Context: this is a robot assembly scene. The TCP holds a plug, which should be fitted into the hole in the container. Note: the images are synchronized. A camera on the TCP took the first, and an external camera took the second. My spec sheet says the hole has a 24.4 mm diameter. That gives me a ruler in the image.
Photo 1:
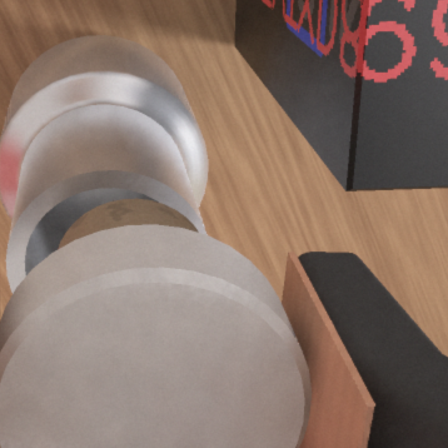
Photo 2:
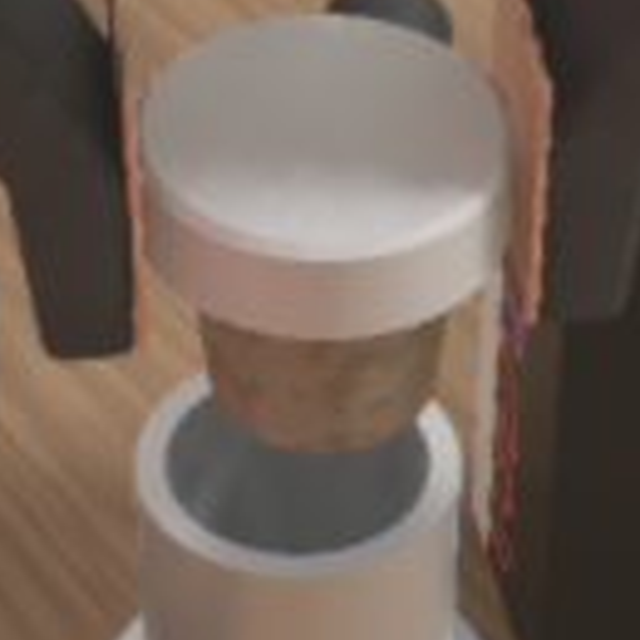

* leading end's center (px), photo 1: [131, 268]
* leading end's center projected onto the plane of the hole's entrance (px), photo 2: [322, 430]
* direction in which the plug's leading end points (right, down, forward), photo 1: [-0.02, -0.33, 0.95]
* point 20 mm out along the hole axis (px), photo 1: [114, 349]
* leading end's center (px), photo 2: [322, 372]
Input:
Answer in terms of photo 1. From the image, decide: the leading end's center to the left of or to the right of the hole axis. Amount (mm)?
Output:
3 mm right
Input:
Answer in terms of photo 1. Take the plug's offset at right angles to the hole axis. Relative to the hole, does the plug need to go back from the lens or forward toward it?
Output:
Back from the lens, 3 mm.
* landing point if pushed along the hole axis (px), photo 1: [128, 242]
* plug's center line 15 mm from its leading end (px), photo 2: [322, 247]
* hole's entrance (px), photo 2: [297, 460]
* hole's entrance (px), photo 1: [108, 264]
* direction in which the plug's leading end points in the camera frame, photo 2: [-0.04, 0.71, 0.70]
